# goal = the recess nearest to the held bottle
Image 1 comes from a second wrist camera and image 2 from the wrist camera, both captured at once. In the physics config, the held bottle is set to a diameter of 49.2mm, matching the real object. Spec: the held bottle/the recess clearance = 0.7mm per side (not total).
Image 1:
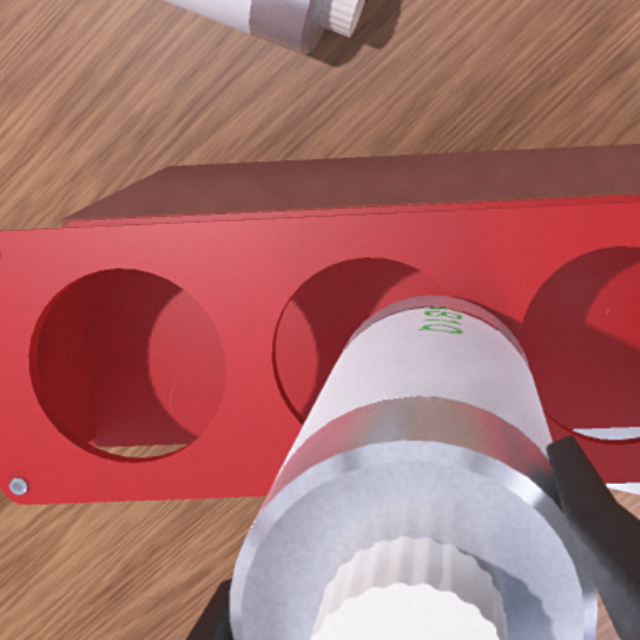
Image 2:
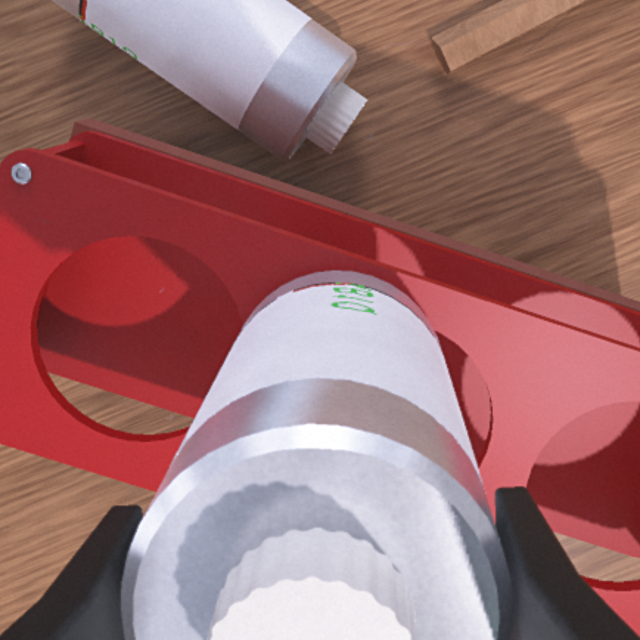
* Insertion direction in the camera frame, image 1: [0.02, -0.16, 0.99]
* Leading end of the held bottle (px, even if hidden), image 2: [338, 372]
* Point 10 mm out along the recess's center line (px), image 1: [367, 366]
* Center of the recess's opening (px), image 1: [371, 357]

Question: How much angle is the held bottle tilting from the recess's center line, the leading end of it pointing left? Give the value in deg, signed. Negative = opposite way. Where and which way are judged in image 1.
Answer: 1
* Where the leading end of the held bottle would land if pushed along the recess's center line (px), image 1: [433, 388]
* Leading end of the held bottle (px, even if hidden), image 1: [433, 390]
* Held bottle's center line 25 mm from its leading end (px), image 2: [335, 406]
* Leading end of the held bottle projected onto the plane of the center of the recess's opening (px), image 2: [338, 369]

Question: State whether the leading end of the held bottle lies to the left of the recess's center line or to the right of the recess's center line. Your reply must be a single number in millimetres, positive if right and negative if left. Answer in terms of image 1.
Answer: 15.6

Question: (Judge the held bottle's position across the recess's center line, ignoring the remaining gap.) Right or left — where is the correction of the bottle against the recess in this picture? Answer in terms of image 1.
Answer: Left
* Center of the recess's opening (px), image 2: [387, 421]

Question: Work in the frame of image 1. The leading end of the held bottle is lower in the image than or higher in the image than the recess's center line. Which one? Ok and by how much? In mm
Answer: 7.9 mm lower

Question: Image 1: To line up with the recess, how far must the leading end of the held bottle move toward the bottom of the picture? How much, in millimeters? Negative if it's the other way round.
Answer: -7.9

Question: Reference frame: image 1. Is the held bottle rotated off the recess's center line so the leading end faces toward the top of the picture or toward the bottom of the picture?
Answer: Up

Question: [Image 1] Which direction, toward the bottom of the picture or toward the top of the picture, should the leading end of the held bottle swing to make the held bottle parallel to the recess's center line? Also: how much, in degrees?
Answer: 2° down

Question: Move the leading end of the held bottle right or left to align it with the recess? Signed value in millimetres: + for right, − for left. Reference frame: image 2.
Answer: 11.8

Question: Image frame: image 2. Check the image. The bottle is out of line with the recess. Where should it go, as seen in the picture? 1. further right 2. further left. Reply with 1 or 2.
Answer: 1
